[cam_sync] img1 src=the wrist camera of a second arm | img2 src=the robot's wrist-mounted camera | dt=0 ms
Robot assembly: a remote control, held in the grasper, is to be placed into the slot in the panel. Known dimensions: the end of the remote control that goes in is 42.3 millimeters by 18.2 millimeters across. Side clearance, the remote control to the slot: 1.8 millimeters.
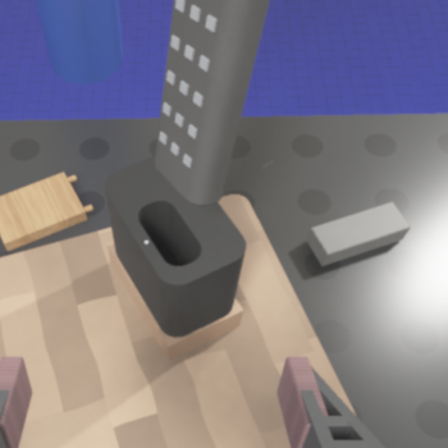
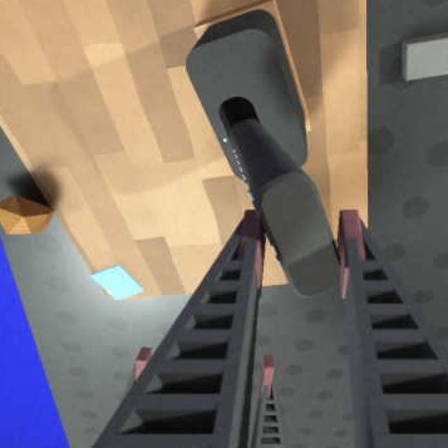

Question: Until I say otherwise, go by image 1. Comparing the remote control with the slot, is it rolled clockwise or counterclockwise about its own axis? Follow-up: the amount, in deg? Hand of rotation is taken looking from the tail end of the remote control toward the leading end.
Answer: counterclockwise, 1°
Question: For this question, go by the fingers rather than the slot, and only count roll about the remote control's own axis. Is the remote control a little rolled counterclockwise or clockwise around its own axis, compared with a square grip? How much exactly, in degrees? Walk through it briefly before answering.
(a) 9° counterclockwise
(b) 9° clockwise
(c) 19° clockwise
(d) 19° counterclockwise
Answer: Across its leading end, its midline runs from [172, 185] to [200, 180]
Square in the fingers, that would run from [170, 182] to [202, 183]
So it's rolled about 19° counterclockwise
=> d
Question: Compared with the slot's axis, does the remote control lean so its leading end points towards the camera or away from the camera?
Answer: towards
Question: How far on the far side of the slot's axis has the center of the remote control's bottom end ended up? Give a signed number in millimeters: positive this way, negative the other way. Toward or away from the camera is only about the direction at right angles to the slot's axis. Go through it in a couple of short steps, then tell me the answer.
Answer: Image 1: leading end at [186, 183], slot at [169, 232]
Image 2: leading end at [256, 157], slot at [245, 133]
Let g be the gap along the axis, d the offset away from image 1's camera, and s the offset to the right in image 1
s ≈ 8.5 mm
In image 1 it looks 22.1 mm out along the axis: 0.65 g + 0.76 d - 0.02 s = 22.1
In image 2 it looks 11.2 mm out along the axis: 0.42 g - 0.91 d - 0.05 s = 11.2
Solving: g = 32.0 mm, d = 2.0 mm
=> 2.0
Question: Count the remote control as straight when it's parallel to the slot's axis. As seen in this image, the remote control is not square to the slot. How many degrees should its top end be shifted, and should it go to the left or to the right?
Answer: 8 degrees, to the left
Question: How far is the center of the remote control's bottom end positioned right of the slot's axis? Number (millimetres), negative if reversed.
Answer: 8.5
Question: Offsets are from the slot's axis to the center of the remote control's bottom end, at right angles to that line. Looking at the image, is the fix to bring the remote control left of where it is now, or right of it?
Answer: The fix is to bring it left.
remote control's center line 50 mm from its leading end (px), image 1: [208, 60]
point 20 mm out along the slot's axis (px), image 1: [168, 205]
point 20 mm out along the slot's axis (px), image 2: [242, 148]
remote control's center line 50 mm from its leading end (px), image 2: [270, 182]
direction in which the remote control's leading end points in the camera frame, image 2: [-0.23, -0.41, 0.89]
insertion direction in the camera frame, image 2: [-0.02, -0.63, 0.77]
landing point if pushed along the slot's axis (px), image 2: [259, 133]
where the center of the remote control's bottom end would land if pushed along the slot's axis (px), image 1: [184, 229]
